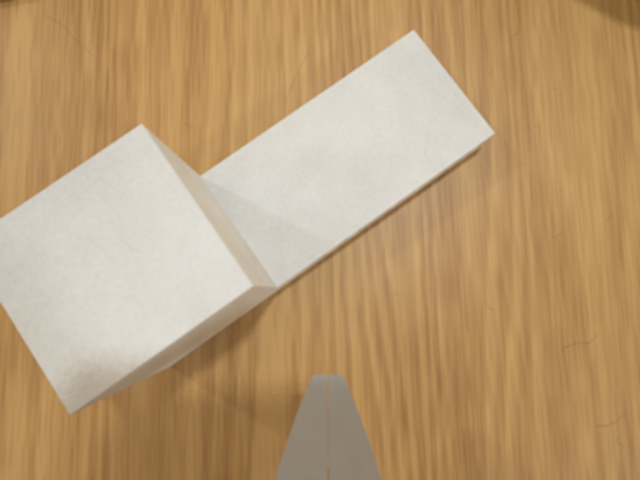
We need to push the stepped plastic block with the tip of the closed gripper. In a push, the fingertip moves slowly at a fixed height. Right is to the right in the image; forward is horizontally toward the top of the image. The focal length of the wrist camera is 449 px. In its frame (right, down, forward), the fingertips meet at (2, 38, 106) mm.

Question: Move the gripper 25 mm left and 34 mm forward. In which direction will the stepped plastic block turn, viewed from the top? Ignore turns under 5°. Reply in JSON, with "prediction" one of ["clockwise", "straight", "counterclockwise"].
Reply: {"prediction": "straight"}
